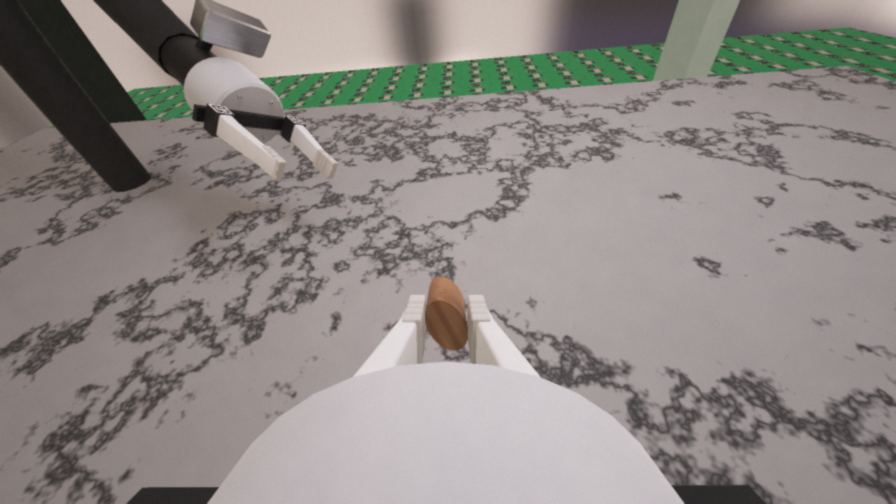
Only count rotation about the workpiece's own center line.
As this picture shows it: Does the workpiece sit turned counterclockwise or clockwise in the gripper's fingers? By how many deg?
Counterclockwise, 28 degrees

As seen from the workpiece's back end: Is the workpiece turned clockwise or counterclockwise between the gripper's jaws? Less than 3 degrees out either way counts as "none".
Counterclockwise

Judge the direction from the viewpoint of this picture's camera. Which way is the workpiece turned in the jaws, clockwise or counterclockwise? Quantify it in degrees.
Counterclockwise, 28 degrees
